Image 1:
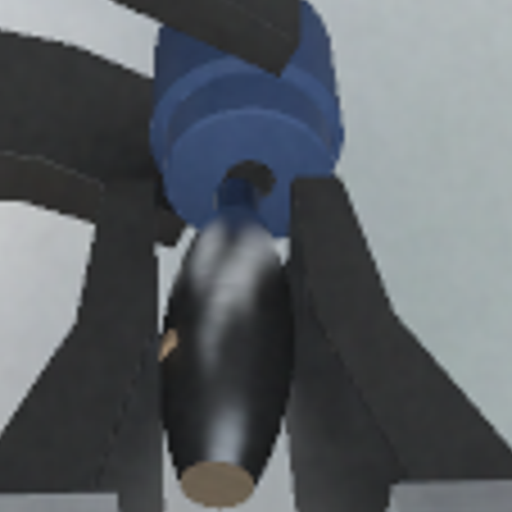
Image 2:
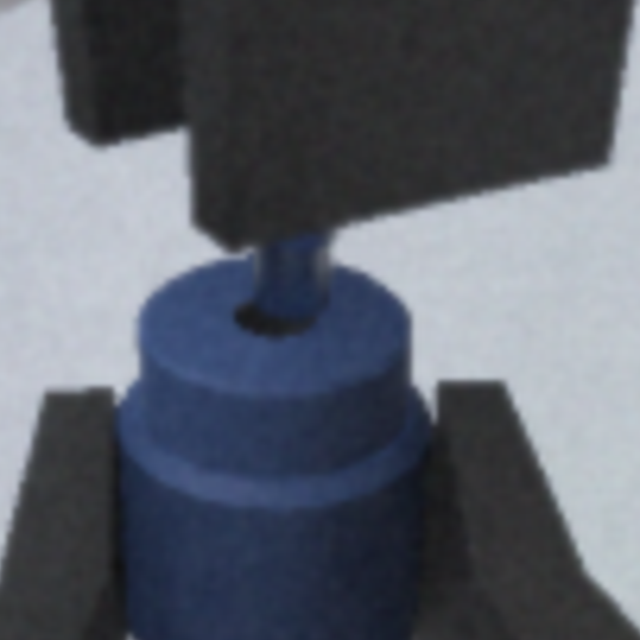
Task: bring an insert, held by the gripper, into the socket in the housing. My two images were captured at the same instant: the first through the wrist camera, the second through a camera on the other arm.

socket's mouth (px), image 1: [249, 181]
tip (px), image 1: [237, 195]
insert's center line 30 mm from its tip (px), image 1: [221, 434]
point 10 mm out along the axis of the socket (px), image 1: [252, 249]
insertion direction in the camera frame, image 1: [0.04, -0.76, 0.65]
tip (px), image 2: [291, 299]
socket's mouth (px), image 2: [275, 316]
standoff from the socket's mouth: 2 mm
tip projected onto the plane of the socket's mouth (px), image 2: [290, 322]
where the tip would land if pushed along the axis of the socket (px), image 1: [237, 185]
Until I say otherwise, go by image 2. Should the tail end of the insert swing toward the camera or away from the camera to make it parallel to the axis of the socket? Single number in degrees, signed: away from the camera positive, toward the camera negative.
3
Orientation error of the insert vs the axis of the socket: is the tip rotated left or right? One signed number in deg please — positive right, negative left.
-2
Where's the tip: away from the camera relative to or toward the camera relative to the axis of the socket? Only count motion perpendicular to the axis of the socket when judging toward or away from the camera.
toward
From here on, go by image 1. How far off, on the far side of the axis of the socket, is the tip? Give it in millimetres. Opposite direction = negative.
0
